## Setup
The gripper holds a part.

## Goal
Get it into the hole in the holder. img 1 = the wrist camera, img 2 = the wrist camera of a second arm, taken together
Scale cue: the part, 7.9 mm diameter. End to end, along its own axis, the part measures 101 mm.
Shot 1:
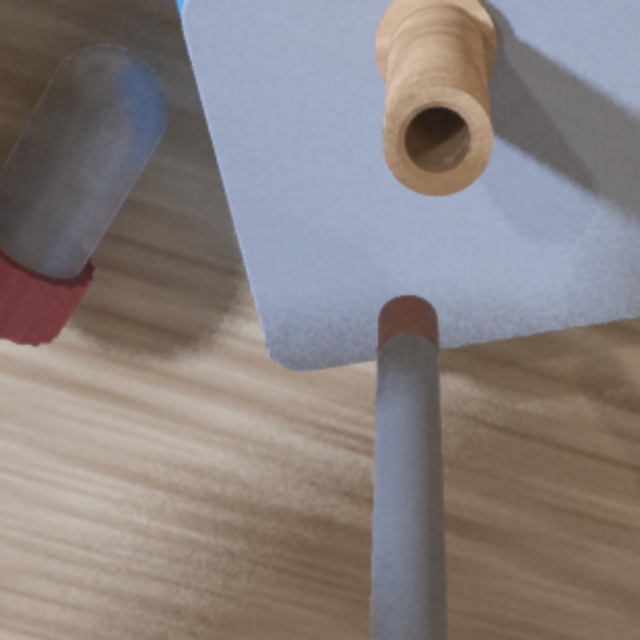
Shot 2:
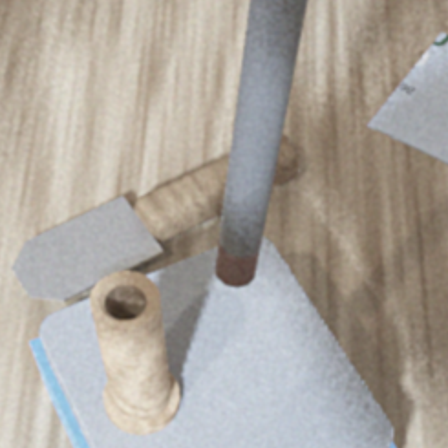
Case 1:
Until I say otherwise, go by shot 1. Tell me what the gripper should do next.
Tilt the part's rear end 6 deg toward the viewer, pivoting on its leading end. Move the part 4 mm to the right and 21 mm toward the viewer. Then guide it straight in.
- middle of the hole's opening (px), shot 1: (437,142)
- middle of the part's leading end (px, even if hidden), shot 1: (407,317)
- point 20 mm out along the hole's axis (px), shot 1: (438,203)
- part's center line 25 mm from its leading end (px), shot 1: (408,429)
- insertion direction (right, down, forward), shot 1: [0.04, -0.61, 0.79]
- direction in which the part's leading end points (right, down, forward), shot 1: [0.03, -0.69, 0.73]
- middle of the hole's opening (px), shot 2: (125,299)
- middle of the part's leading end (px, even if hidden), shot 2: (234,274)
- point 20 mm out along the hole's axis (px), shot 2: (114,235)
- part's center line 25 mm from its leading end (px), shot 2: (249,182)
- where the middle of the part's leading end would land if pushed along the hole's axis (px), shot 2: (234,289)
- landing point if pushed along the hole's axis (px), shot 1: (408,301)
